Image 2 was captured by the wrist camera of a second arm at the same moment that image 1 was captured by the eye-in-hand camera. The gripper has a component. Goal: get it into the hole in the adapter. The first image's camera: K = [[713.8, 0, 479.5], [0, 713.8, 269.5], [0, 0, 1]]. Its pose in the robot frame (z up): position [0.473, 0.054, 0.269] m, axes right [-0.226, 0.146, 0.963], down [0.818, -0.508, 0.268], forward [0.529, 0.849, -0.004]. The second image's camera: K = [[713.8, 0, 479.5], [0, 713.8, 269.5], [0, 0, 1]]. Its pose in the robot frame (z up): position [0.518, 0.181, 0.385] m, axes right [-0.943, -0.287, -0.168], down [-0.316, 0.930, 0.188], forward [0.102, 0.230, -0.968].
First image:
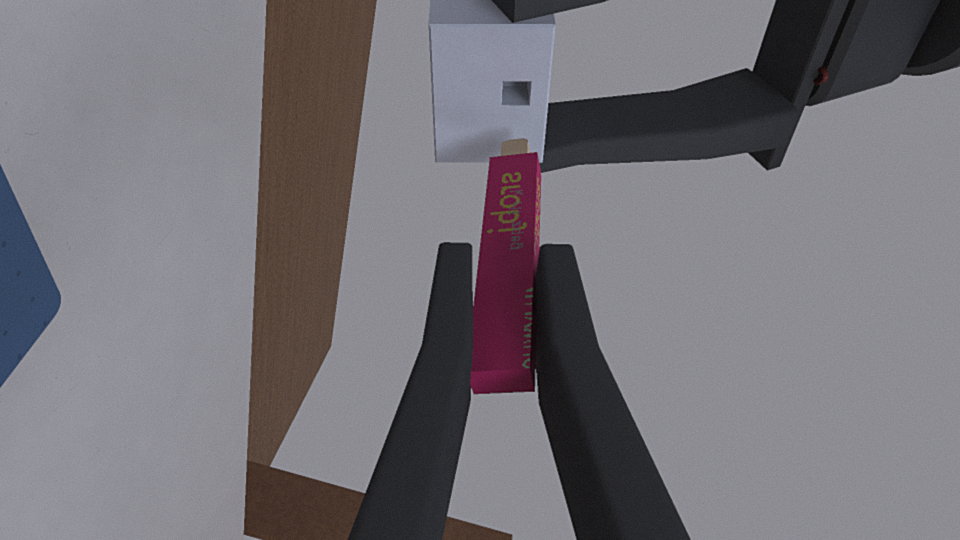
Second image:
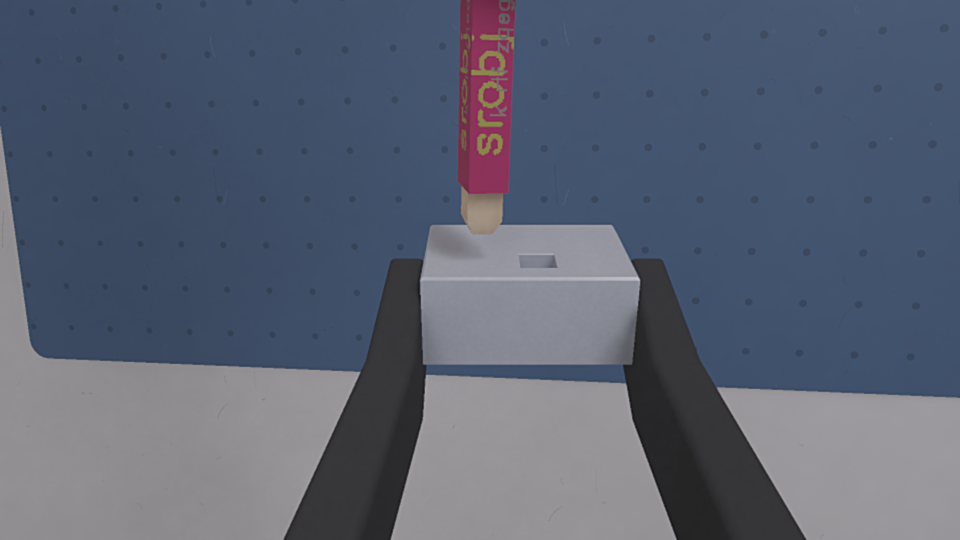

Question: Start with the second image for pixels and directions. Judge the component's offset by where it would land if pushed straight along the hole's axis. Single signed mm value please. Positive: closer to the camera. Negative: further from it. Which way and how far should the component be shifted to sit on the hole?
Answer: -1

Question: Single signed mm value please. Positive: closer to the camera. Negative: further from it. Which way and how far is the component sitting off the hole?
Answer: 1

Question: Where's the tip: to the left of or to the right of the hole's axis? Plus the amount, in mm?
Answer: Left, 10 mm

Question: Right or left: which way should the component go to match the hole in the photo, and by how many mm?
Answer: Right, 10 mm

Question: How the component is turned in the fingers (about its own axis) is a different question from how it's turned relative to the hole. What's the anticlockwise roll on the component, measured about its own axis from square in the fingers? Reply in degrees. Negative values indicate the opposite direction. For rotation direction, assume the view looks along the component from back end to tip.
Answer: 13

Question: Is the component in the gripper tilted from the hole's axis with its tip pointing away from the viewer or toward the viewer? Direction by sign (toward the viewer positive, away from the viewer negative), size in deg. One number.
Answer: 5

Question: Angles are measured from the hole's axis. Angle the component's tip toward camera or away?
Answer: away

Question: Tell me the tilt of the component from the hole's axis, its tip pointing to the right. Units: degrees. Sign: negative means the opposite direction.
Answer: -1

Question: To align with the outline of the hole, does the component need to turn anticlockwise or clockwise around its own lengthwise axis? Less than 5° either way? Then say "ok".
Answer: Clockwise
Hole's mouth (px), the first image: (516, 93)
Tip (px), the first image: (517, 144)
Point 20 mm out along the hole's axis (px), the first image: (520, 152)
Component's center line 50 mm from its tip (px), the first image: (505, 319)
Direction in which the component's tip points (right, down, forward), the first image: [0.08, -0.72, 0.69]
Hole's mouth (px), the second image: (537, 260)
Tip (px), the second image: (480, 231)
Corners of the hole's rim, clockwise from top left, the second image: (518, 254), (553, 254), (557, 267), (520, 267)
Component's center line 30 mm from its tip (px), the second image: (485, 41)
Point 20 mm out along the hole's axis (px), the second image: (541, 143)
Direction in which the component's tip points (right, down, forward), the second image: [-0.02, 0.95, 0.31]
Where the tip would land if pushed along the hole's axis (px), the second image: (480, 261)
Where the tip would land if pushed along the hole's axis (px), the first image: (516, 130)
